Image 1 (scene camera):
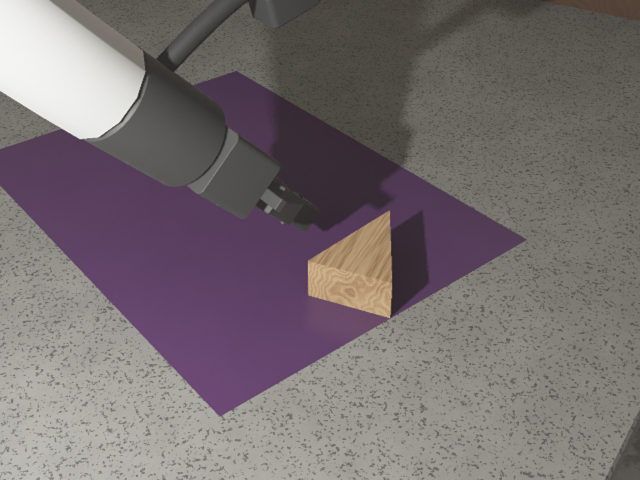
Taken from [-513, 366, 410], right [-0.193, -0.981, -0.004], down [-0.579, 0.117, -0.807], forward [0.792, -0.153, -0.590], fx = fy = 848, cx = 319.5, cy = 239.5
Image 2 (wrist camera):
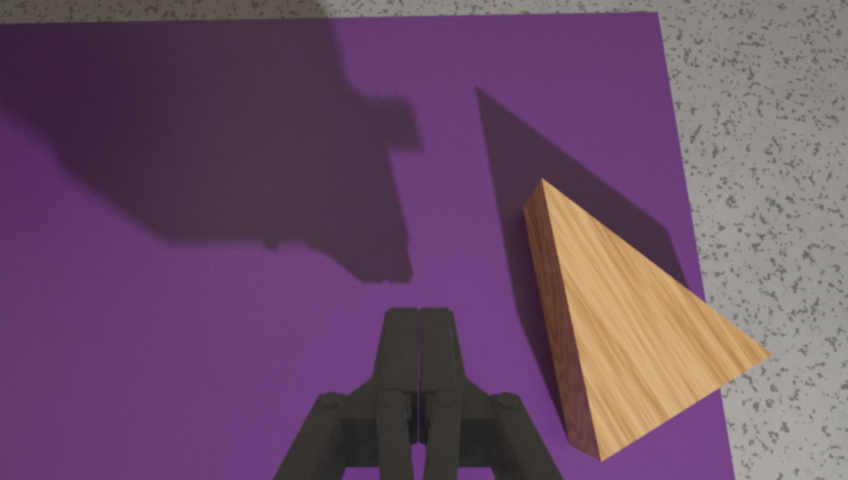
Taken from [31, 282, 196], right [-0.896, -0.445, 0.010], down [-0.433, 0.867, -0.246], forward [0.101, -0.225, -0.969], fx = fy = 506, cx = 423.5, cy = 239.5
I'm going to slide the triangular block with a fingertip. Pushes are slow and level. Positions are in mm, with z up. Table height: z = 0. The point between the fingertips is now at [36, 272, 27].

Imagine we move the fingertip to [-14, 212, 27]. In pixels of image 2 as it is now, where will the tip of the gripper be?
[624, 240]

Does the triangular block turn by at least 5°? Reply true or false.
true

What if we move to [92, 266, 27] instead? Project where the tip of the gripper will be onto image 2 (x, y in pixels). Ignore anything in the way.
[279, 243]

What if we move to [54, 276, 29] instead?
[363, 318]

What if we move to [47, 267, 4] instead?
[397, 313]

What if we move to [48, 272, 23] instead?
[386, 318]

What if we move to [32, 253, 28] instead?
[454, 288]

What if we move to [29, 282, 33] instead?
[423, 370]
